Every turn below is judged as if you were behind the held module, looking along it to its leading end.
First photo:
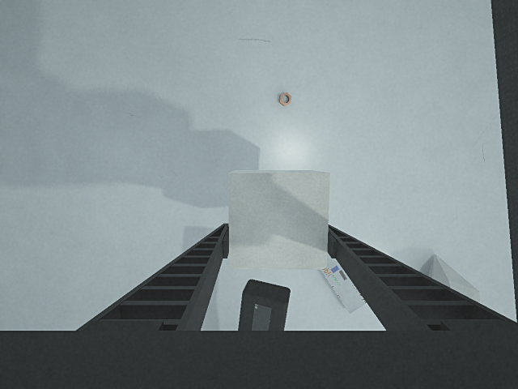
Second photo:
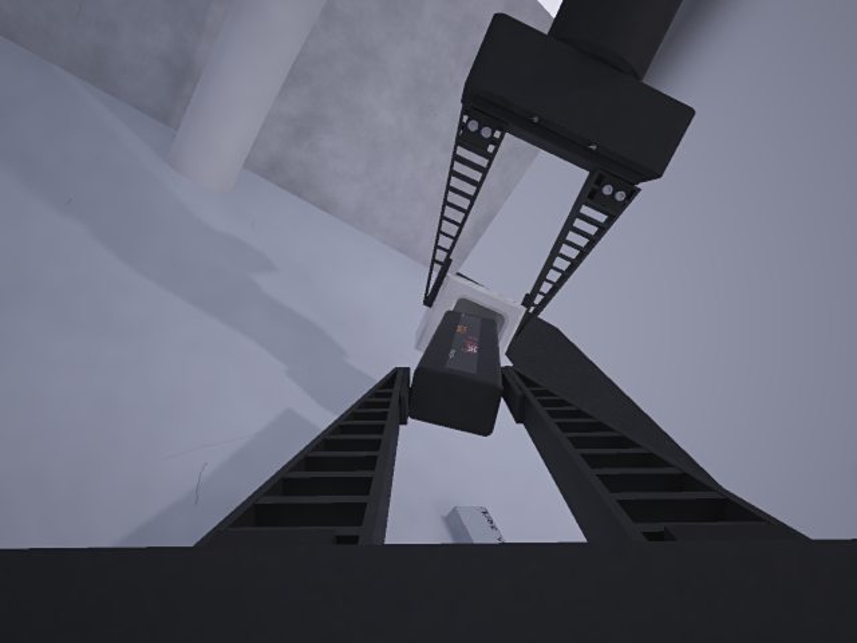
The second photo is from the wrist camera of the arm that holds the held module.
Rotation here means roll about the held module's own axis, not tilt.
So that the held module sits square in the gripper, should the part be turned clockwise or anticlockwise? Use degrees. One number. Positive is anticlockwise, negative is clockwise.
11
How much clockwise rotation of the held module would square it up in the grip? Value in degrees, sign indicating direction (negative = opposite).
-11
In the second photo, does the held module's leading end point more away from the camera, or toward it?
Away
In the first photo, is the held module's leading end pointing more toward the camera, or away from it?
Toward
